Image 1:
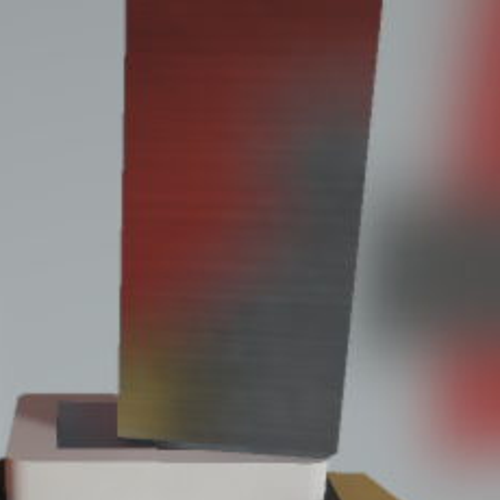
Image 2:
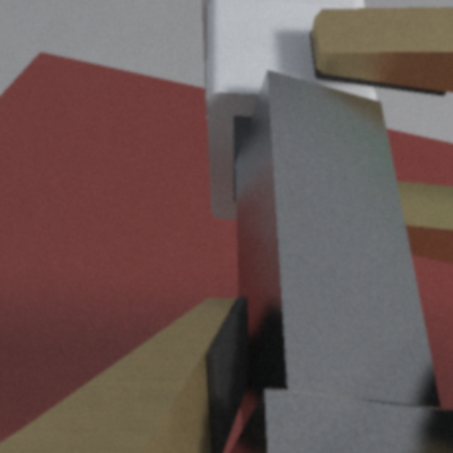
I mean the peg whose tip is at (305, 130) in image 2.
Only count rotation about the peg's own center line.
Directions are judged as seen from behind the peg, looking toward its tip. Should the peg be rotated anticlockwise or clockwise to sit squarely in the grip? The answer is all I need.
Anticlockwise
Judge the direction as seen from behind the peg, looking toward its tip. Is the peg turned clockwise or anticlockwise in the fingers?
Clockwise
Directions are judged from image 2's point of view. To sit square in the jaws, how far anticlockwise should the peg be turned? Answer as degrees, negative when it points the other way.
22
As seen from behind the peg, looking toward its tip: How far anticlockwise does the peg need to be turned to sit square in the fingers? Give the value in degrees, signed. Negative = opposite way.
22
